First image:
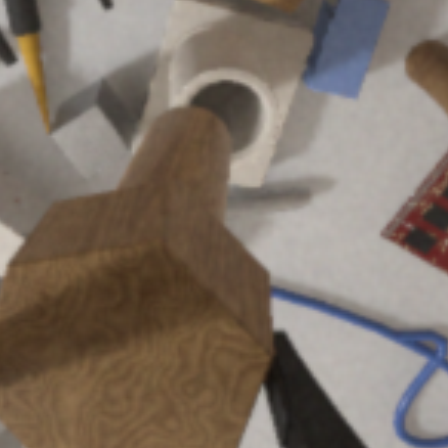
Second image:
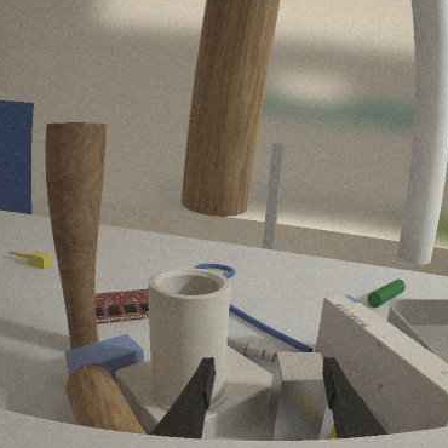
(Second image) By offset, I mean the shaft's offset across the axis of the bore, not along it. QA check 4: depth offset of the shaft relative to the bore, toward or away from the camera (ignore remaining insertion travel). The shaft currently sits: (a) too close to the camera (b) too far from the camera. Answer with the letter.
a
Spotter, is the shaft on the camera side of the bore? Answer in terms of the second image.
Yes
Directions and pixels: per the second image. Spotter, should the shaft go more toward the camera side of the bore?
No
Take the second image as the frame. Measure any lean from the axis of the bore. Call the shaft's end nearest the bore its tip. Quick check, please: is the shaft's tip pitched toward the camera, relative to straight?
No
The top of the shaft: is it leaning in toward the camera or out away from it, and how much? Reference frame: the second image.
In toward the camera, 9 degrees
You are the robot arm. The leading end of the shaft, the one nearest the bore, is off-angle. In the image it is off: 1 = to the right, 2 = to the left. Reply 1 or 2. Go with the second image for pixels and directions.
2
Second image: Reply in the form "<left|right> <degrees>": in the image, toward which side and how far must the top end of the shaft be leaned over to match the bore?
left 2
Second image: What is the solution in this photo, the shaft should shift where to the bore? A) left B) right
A
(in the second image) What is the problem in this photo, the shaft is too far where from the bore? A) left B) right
B
